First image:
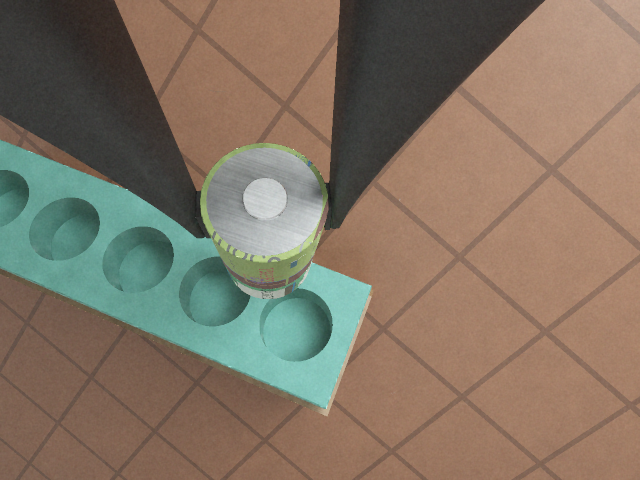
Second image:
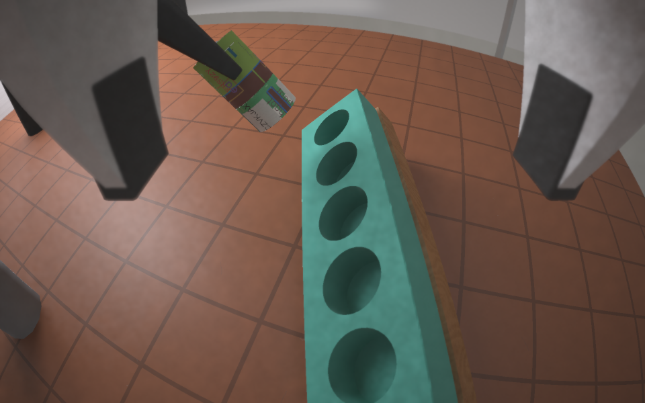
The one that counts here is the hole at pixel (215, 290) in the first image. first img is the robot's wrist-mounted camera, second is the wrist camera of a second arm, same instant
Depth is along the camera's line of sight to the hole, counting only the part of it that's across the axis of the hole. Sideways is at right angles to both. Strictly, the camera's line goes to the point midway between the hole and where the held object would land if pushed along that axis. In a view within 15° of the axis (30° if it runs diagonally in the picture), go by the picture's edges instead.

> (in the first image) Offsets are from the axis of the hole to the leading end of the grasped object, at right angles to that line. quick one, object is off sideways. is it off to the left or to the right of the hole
to the right
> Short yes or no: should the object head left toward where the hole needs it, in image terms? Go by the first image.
Yes
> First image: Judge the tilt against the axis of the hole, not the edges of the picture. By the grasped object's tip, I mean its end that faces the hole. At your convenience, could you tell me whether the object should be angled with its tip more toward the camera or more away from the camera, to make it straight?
Toward
